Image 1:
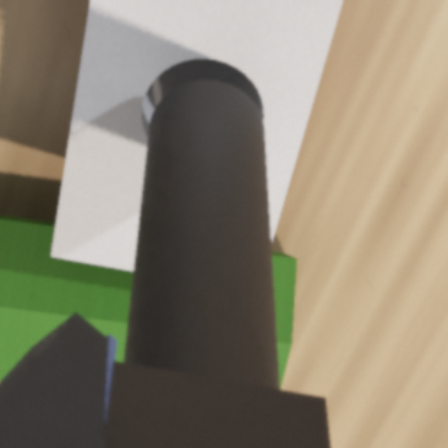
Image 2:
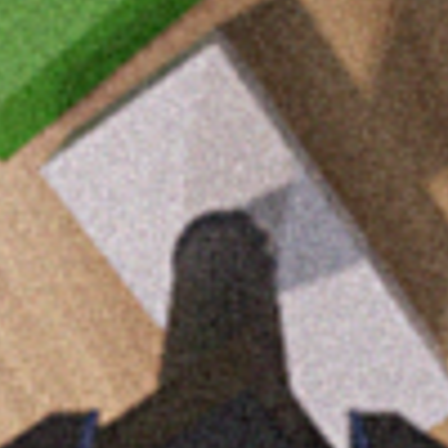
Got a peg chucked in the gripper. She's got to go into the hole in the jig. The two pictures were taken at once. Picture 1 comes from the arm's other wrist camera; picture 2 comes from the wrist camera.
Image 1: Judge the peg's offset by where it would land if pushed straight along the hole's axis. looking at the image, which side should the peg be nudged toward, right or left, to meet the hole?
left
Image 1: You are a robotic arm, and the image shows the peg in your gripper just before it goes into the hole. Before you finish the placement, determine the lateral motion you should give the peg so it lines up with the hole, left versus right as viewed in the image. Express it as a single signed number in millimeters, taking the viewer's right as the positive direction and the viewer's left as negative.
-0.7 mm
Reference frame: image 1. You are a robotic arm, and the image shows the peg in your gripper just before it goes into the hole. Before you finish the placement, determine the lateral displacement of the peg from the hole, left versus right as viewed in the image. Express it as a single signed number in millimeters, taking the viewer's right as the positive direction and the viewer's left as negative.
+0.7 mm
